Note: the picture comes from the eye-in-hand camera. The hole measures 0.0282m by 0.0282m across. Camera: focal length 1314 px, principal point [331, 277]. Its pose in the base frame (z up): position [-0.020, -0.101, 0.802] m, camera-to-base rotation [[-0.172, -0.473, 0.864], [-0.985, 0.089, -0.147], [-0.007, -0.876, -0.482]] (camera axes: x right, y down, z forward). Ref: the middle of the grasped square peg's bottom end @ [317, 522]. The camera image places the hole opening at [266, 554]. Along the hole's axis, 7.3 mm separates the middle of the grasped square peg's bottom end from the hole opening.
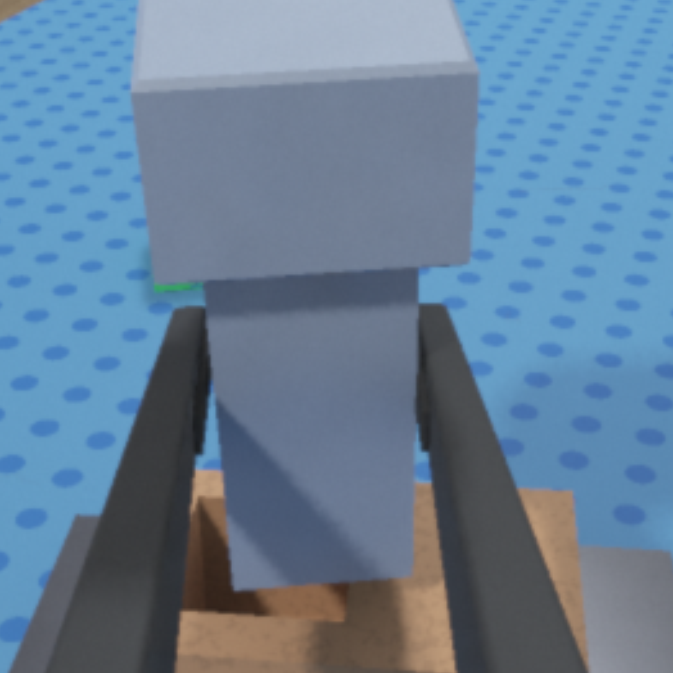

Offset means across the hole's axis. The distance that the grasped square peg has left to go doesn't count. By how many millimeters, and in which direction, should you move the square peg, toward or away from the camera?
1.3 mm away from the camera
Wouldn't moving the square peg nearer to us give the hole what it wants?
No
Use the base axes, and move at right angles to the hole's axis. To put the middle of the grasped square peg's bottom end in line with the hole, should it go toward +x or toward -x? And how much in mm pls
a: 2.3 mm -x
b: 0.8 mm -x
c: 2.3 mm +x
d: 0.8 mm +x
c
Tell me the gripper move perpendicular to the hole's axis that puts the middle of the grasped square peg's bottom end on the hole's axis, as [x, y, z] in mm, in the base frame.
[2.3, 8.1, 0.0]
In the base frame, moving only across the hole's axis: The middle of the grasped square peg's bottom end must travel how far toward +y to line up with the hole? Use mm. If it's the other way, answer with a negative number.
+8.1
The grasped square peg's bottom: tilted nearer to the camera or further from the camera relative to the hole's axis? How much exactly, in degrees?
7° further
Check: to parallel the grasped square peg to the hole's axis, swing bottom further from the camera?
no
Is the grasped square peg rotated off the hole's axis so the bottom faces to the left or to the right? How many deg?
1° right
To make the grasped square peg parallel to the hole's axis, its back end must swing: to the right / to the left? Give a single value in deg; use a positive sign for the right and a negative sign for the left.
+1
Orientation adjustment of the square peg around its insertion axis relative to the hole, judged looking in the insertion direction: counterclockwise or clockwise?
clockwise
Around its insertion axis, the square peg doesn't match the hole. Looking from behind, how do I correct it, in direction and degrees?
Clockwise by 10°
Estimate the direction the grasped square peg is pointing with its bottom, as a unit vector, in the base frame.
[0.12, -0.04, -0.99]
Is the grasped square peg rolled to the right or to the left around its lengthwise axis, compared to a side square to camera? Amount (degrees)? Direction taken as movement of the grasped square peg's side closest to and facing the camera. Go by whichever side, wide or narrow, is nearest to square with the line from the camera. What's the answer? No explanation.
2° right
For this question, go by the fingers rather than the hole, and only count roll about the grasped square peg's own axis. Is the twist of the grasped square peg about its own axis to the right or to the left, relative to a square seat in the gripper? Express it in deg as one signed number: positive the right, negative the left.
+3
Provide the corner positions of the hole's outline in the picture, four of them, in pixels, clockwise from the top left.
[198, 495], [359, 505], [344, 621], [163, 609]
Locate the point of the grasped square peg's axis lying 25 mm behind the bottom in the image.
[312, 405]
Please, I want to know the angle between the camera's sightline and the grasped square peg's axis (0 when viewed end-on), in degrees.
43
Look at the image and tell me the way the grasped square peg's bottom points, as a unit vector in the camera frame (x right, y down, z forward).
[0.02, 0.81, 0.59]
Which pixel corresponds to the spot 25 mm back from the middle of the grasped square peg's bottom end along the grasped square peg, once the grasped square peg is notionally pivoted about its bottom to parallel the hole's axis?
[315, 392]
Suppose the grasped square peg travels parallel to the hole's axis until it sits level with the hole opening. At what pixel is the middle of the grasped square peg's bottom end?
[317, 558]
